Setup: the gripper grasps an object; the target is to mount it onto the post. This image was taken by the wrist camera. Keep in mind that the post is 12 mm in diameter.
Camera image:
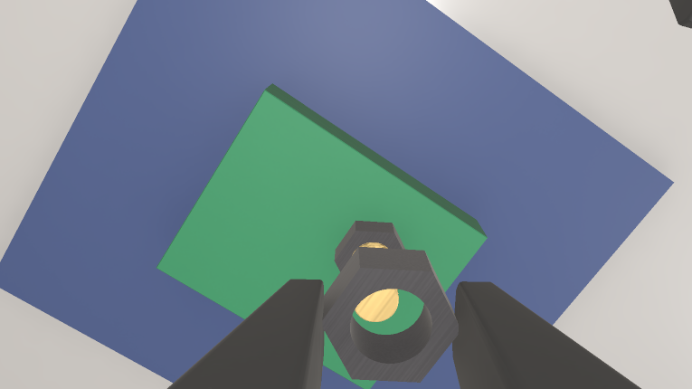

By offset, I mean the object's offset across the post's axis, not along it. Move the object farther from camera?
Yes
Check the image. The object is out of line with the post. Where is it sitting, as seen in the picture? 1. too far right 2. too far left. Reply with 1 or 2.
1
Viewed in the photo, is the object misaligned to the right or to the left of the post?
Right
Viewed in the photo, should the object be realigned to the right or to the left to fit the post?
Left
